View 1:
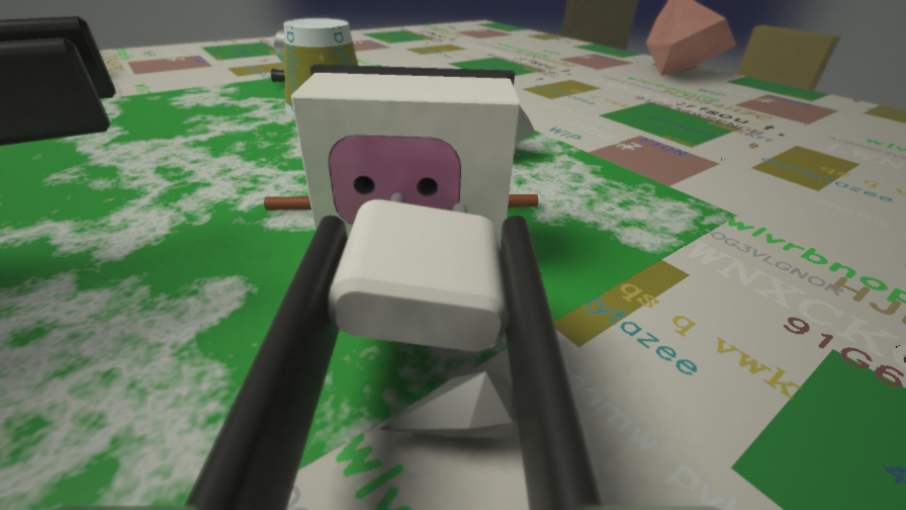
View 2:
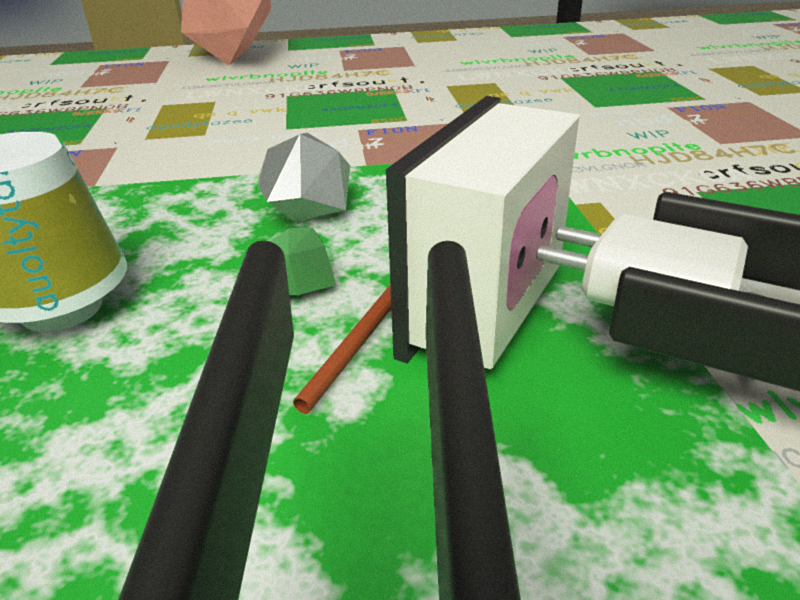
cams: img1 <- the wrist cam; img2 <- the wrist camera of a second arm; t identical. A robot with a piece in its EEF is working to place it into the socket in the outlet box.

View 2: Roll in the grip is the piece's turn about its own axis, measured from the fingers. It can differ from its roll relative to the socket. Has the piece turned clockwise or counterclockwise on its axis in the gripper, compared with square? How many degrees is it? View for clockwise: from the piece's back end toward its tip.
clockwise, 10°
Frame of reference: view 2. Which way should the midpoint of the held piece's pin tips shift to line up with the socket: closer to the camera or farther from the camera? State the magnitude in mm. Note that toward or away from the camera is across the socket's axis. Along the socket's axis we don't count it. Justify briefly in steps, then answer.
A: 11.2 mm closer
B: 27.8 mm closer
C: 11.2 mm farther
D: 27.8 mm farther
View 2: tip at [548, 242], socket at [533, 242]
View 1: tip at [429, 203], socket at [395, 186]
Let g be the gap along the axis, d the offset away from view 2's camera, and s the offset downward in view 2
s ≈ -1.0 mm
In view 2 it looks 4.2 mm out along the axis: 0.97 g + 0.25 d = 4.2
In view 1 it looks 11.0 mm across the axis (right is positive): 0.96 d - 0.27 s = 11.0
Solving: g = 1.4 mm, d = 11.2 mm
Final answer: A
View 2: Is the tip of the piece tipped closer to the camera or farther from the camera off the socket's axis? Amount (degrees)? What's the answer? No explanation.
0°
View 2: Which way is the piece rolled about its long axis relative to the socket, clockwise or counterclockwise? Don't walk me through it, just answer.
clockwise
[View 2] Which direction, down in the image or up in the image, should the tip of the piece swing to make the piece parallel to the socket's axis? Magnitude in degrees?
0°
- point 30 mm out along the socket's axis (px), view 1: [382, 241]
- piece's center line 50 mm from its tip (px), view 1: [419, 317]
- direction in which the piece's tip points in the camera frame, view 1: [0.00, -0.58, 0.81]
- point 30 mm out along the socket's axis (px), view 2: [643, 266]
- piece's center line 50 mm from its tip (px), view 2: [731, 283]
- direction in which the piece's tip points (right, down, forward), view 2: [-0.88, -0.25, 0.41]
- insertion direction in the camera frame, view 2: [-0.88, -0.25, 0.41]
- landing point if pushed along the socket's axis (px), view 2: [543, 240]
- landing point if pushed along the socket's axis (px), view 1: [429, 201]
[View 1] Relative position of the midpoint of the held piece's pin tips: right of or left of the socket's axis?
right
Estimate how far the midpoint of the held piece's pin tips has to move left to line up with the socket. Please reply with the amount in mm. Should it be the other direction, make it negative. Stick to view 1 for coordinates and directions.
10.8
